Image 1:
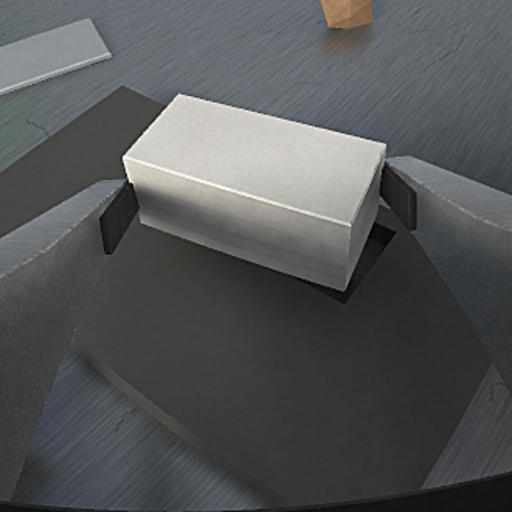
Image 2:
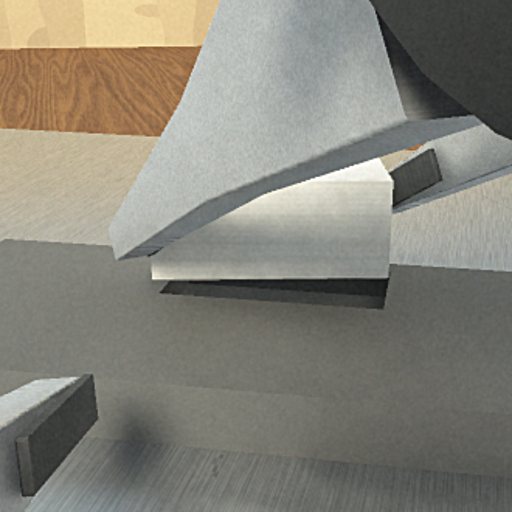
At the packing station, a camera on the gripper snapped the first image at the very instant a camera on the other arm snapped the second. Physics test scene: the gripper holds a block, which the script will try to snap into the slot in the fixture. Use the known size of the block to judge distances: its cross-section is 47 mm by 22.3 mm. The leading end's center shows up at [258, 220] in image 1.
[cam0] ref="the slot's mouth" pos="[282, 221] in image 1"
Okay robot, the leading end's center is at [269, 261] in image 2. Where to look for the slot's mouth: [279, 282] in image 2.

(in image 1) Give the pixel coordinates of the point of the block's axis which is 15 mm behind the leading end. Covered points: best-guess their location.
[254, 170]

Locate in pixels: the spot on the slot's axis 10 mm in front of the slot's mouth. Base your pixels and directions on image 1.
[281, 192]

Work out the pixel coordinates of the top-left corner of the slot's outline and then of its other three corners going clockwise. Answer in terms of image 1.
[173, 208], [233, 154], [396, 232], [344, 304]

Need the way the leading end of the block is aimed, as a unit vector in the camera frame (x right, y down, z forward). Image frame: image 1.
[0.08, 0.78, 0.62]

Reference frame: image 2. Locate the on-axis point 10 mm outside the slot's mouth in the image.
[279, 239]

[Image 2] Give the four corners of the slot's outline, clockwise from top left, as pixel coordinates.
[188, 258], [390, 271], [383, 309], [158, 293]

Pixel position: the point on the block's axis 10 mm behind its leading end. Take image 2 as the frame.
[269, 215]

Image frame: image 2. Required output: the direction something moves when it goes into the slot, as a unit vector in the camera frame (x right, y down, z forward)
[-0.01, 0.94, 0.34]

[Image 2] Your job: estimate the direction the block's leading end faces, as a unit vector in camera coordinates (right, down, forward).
[-0.01, 0.94, 0.34]

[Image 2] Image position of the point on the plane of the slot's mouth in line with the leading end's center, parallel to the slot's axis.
[269, 294]

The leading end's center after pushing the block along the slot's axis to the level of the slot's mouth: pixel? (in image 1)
[260, 241]

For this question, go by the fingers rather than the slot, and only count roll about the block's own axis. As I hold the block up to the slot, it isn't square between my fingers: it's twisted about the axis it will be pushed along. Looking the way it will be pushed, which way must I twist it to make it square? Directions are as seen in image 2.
Counterclockwise

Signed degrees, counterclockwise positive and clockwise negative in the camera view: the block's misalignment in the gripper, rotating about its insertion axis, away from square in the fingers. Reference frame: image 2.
-28.0°

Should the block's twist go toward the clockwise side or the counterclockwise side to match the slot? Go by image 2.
clockwise

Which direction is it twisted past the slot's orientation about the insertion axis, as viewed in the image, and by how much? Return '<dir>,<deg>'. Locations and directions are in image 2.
counterclockwise,12.2

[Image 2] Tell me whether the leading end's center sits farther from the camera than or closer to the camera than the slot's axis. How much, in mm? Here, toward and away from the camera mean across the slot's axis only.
7.4 mm closer

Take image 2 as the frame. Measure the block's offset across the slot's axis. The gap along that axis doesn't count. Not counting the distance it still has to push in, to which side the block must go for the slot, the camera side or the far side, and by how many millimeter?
To the far side, 7.4 mm.
